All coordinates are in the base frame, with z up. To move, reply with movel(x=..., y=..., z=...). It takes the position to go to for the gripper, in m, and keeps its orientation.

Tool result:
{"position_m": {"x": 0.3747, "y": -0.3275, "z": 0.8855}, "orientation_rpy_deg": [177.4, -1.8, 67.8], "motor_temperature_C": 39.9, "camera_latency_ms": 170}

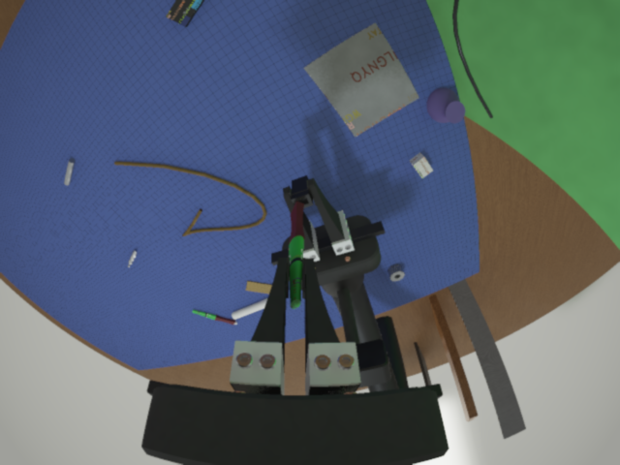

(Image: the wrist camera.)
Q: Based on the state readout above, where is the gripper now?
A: {"x": 0.3747, "y": -0.3275, "z": 0.8855}
